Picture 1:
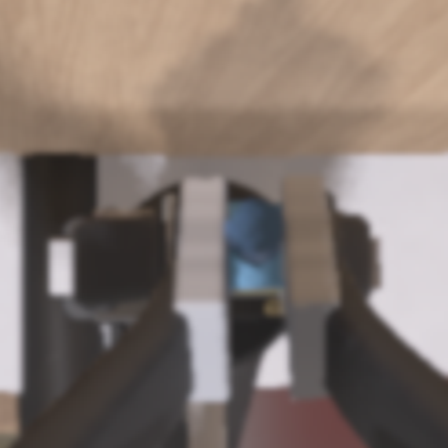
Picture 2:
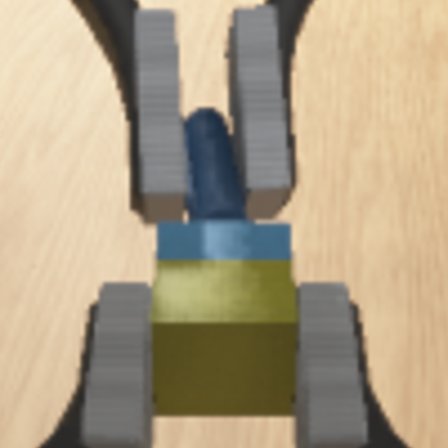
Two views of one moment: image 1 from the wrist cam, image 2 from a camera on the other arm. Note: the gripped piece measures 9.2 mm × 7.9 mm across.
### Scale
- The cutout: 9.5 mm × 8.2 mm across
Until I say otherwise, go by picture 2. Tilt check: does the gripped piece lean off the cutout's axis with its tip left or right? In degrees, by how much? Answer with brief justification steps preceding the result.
Tip at (224, 230)
30 mm back along its center line: (206, 136)
If it were straight, that would be at (224, 134)
The difference has a component of 17.3 px left
At about 5.75 px/mm, that's 17.3 / 5.75 = 3.0 mm
Its tail end leans asin(3.0 / 30) = 6° that way, so its tip points right
=> Right, 6°
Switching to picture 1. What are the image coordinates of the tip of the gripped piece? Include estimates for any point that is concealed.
(259, 241)
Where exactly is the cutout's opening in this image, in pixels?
(254, 245)
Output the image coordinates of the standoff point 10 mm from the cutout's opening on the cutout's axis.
(259, 241)
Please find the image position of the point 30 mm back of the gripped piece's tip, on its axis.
(259, 227)
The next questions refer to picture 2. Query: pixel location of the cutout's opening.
(224, 267)
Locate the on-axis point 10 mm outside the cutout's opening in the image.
(224, 230)
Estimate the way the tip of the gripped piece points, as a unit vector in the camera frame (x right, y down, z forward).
[0.10, 0.45, -0.89]
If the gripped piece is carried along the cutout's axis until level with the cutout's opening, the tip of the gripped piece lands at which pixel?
(224, 267)
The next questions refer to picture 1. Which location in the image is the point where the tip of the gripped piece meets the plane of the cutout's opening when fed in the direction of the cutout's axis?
(254, 245)
